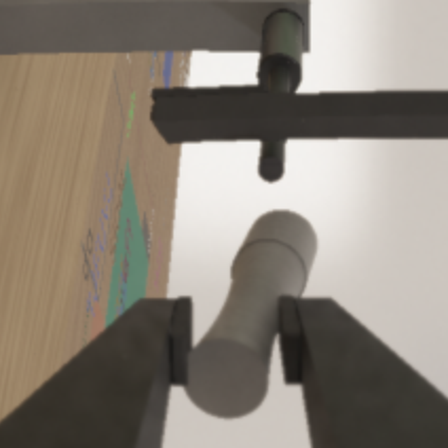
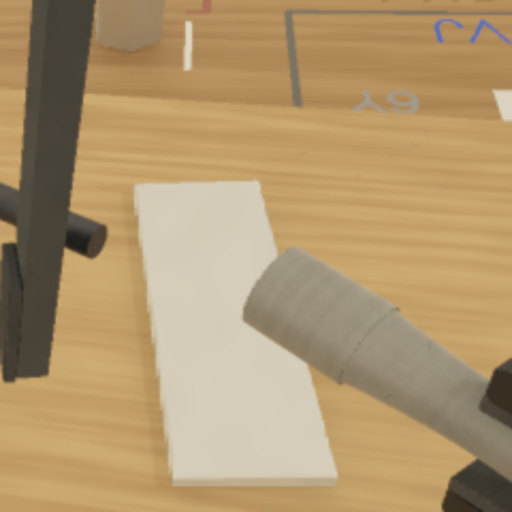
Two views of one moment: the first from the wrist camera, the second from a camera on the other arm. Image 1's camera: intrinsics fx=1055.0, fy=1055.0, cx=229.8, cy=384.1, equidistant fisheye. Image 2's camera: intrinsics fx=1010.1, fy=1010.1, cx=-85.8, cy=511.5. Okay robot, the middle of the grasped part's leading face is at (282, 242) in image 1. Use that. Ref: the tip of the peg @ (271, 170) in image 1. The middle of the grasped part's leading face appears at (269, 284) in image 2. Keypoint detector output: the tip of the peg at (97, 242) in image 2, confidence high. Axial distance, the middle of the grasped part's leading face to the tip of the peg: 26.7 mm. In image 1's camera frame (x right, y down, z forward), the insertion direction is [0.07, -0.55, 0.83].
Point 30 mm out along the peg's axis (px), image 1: (264, 238)
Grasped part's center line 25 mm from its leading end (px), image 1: (259, 297)
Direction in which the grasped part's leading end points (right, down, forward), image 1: [0.18, -0.44, 0.88]
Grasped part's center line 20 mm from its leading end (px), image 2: (395, 364)
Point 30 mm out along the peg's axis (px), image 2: (279, 318)
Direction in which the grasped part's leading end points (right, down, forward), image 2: [-0.67, -0.61, 0.42]
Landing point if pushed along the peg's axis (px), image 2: (107, 218)
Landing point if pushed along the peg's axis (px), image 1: (286, 181)

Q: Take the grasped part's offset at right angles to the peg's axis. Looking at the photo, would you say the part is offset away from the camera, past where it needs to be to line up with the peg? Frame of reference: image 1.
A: Yes

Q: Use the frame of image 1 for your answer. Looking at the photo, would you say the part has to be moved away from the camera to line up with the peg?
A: No

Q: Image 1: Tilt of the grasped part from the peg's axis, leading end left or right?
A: Right

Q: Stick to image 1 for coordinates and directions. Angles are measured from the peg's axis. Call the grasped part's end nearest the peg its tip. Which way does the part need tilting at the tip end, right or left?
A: Left

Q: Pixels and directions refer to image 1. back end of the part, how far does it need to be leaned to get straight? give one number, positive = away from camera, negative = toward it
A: +6°

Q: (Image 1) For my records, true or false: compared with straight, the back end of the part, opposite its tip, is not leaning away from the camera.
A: True

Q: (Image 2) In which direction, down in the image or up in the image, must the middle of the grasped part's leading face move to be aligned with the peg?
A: Down

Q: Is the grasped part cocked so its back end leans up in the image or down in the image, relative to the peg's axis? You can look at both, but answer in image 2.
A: Down

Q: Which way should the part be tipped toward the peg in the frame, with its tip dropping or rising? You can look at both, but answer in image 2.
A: dropping
